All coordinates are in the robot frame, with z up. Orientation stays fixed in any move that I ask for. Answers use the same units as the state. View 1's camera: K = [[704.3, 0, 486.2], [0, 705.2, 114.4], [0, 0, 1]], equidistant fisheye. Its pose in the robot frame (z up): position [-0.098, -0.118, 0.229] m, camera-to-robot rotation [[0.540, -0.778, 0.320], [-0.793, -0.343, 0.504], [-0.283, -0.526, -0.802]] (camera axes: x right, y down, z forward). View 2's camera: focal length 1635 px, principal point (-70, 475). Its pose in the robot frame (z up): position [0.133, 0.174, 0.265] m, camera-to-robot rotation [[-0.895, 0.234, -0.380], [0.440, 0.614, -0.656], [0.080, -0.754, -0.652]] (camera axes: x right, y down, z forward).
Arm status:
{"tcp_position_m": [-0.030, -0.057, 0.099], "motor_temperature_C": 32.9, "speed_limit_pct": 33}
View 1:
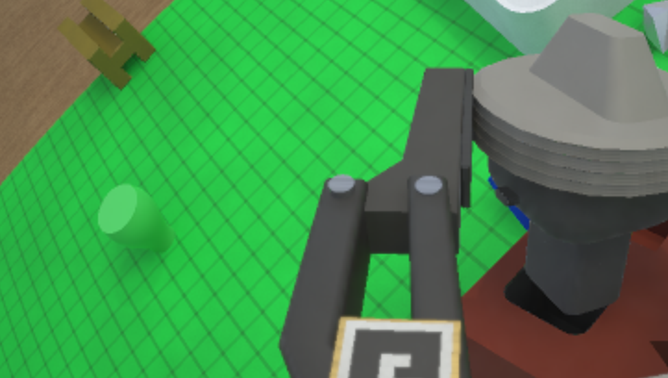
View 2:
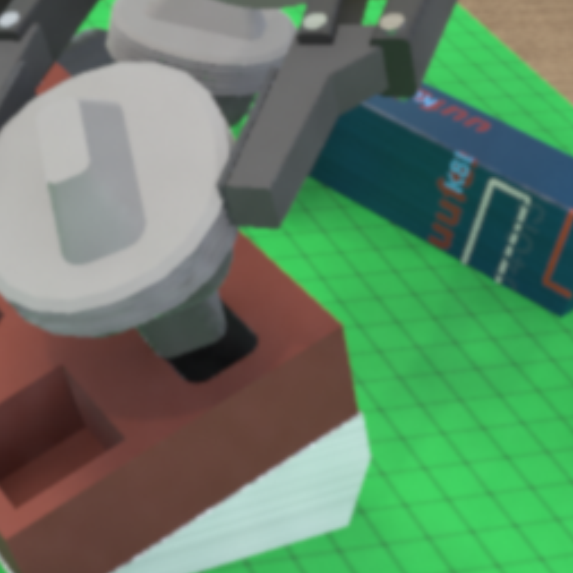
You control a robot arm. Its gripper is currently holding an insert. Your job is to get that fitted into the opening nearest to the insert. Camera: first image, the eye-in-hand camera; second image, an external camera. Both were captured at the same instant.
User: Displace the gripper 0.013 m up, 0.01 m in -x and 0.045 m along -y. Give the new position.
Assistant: [-0.040, -0.102, 0.112]
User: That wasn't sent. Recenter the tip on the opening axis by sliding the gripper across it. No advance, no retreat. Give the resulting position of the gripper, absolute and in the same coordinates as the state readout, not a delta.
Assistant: [-0.030, -0.053, 0.099]
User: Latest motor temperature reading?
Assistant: 32.9 C
